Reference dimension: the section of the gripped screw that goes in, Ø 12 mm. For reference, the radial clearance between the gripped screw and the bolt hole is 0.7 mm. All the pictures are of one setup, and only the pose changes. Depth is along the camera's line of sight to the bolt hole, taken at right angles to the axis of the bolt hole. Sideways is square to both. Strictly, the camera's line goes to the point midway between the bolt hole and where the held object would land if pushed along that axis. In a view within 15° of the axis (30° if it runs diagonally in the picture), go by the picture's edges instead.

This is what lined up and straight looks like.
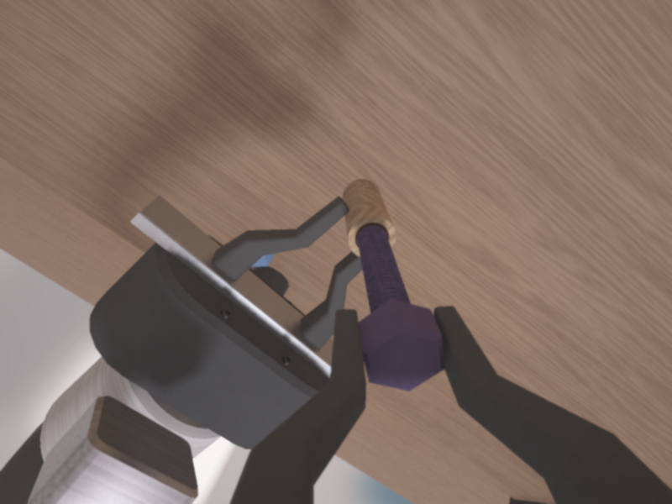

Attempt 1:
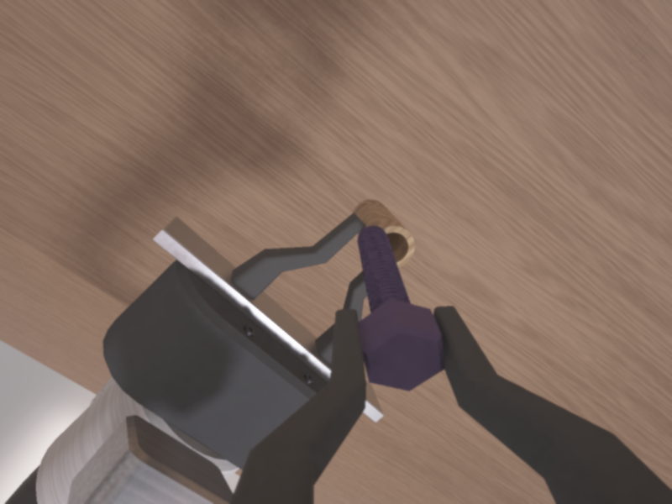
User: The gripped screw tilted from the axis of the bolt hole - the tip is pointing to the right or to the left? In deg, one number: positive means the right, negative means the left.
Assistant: 5

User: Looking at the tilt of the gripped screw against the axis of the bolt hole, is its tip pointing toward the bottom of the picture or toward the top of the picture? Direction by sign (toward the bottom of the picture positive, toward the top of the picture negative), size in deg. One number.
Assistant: -7
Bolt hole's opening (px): (392, 248)
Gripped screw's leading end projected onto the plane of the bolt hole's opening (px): (370, 236)
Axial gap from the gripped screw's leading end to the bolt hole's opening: 0.0033 m

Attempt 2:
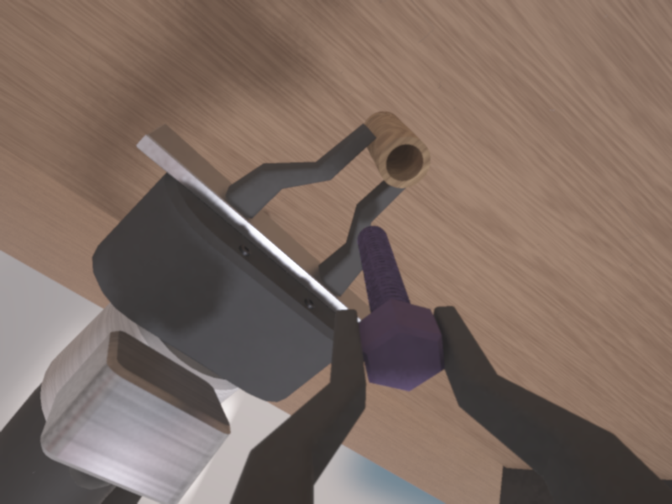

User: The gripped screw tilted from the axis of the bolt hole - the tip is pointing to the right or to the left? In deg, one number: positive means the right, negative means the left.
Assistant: 1

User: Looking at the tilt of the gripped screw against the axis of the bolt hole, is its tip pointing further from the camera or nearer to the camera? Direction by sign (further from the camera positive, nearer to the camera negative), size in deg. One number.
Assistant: 3
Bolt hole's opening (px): (404, 163)
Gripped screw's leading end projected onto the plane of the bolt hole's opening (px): (371, 236)
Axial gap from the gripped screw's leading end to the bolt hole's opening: 0.0018 m

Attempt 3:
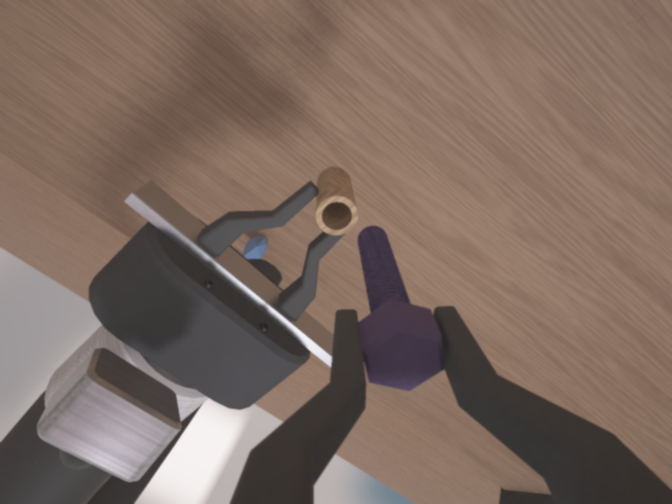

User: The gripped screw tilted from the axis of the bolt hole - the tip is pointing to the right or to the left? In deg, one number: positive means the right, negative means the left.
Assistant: 0

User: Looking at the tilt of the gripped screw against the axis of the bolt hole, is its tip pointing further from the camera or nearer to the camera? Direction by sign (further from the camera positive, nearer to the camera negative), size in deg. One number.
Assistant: 0
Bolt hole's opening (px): (336, 216)
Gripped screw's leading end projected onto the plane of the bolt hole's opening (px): (365, 214)
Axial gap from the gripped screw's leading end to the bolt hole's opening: 0.0242 m

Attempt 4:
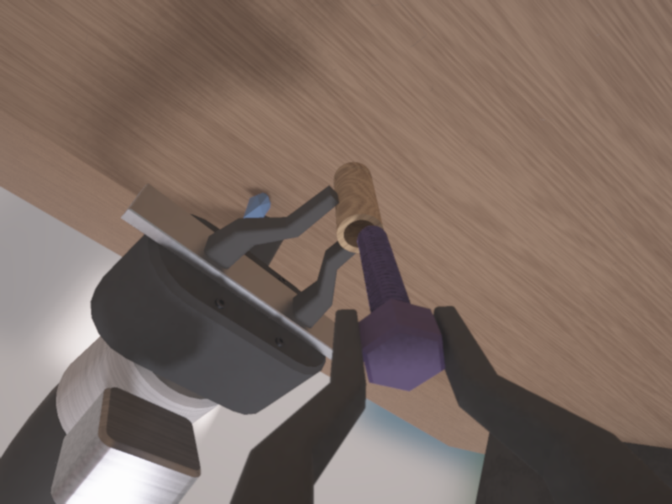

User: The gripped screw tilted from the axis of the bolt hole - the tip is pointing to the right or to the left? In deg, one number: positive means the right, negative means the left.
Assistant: -2

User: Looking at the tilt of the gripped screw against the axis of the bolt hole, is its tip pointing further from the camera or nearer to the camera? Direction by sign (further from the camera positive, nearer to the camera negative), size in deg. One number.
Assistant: 9
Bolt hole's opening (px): (360, 234)
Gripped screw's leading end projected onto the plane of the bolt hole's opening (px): (371, 233)
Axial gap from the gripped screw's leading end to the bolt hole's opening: 0.0036 m

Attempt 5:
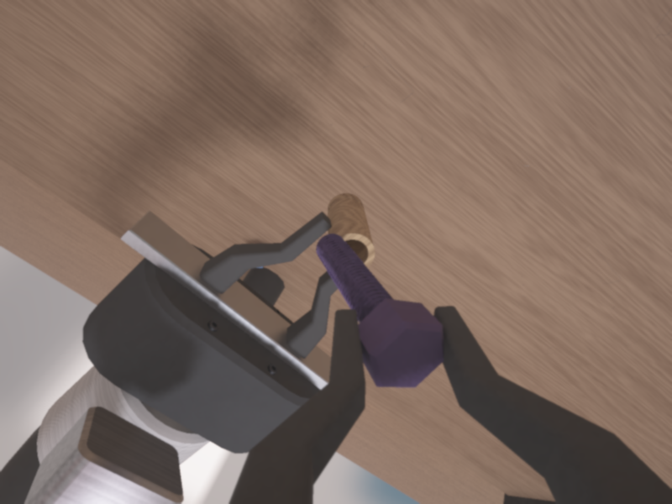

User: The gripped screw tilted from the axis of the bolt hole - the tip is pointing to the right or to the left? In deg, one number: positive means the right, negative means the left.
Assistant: -16

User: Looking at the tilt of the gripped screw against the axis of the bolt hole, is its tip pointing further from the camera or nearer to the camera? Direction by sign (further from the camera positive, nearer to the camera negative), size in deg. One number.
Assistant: 2
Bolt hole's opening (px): (351, 254)
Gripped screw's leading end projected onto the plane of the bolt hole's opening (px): (330, 240)
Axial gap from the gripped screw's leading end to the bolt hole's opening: 0.0059 m

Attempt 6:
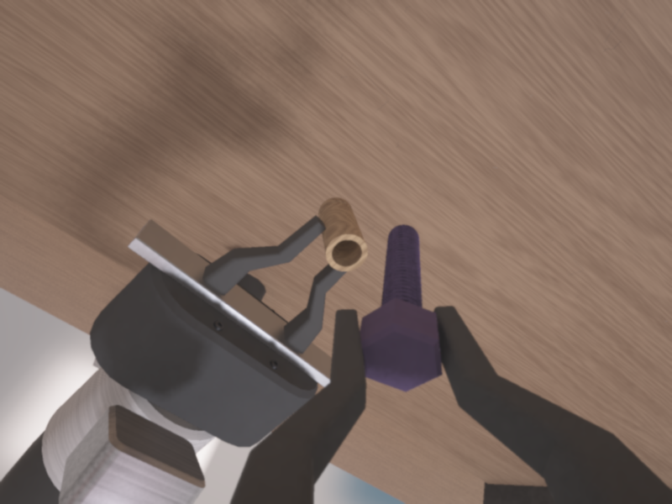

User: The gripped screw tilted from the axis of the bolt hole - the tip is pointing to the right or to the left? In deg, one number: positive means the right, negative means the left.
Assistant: 15
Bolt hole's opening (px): (346, 253)
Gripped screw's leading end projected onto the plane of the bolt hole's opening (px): (391, 218)
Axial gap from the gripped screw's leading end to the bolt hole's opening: 0.0193 m

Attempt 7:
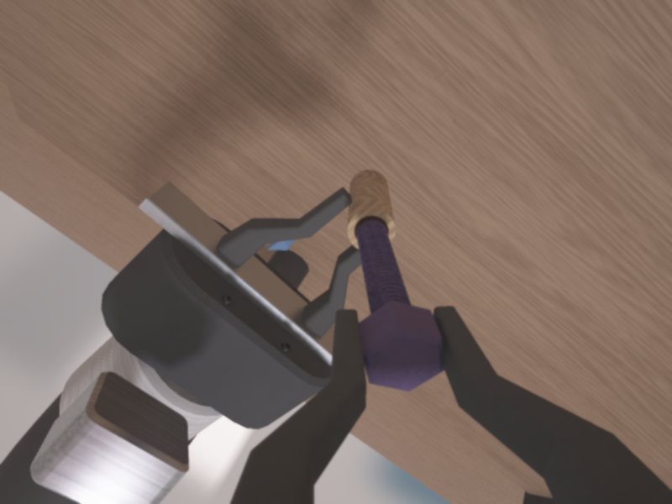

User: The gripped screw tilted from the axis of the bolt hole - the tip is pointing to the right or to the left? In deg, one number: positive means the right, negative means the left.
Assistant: -5

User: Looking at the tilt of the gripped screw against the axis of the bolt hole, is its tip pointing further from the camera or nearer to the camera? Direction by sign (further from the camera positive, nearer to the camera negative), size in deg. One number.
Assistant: -1
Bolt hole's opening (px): (371, 231)
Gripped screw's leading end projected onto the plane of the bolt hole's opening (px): (371, 231)
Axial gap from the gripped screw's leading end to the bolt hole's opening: 0.0015 m
